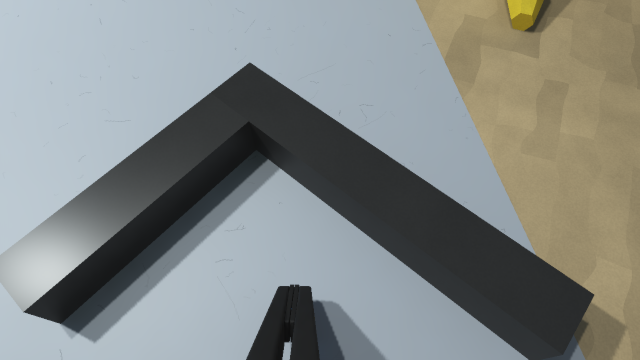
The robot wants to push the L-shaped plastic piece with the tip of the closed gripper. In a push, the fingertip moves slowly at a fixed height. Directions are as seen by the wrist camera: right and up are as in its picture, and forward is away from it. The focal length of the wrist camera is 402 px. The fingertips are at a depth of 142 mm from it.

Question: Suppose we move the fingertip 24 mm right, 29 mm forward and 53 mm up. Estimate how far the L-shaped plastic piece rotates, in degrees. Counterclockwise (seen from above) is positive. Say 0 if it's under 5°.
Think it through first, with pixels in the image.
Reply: The push goes from [294, 293] to [355, 150].
In the image, it goes mostly up.
The center of mass is at [283, 194].
The push's line passes right of the center of mass.
Pushing up, right of the center of mass, turns it counterclockwise.
Answer: 15

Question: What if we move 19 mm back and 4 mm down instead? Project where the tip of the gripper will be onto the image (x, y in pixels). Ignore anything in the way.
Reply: [291, 325]
